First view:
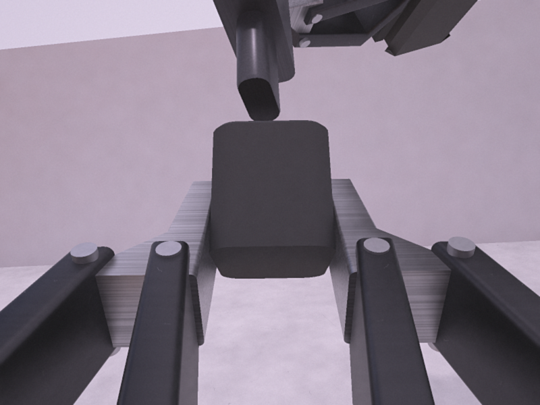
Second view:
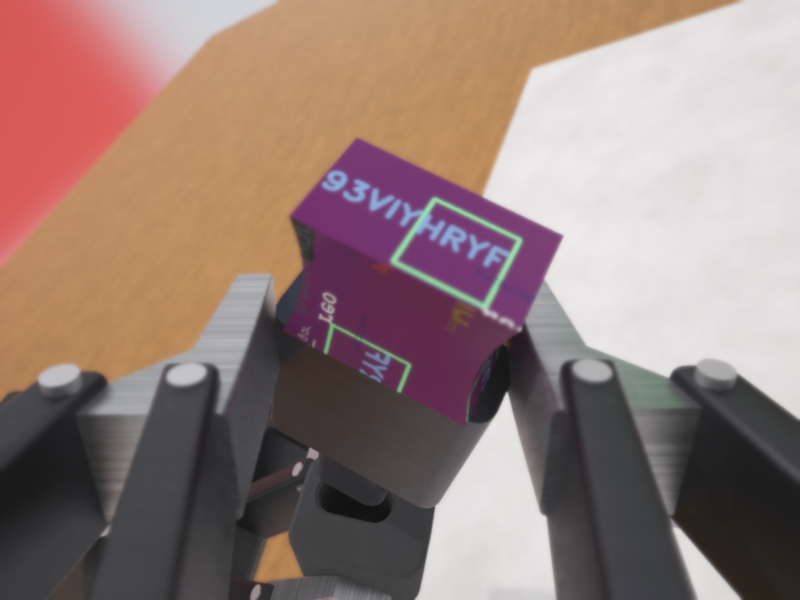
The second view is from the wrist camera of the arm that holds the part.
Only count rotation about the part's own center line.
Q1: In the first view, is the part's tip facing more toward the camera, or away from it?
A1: toward
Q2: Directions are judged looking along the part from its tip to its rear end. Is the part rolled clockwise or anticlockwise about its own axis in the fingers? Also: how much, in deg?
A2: 27 degrees anticlockwise
